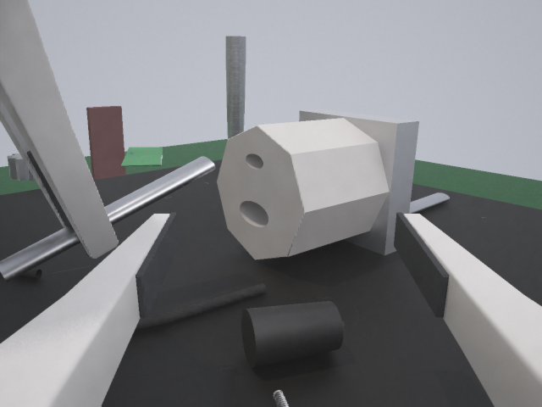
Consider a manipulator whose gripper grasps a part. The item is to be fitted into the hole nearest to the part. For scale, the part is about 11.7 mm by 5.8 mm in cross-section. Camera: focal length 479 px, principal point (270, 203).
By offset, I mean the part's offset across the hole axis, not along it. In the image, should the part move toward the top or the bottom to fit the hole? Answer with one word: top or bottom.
bottom
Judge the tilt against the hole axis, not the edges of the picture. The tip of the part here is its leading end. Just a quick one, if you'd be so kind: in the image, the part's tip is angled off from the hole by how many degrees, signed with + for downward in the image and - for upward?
-19°
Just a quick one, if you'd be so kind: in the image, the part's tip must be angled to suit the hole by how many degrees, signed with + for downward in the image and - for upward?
+19°
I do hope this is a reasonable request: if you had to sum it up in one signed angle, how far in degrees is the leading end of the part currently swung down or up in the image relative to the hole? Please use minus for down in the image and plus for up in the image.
+19°
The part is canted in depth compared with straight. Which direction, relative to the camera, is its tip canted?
Toward the camera
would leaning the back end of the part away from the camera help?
no
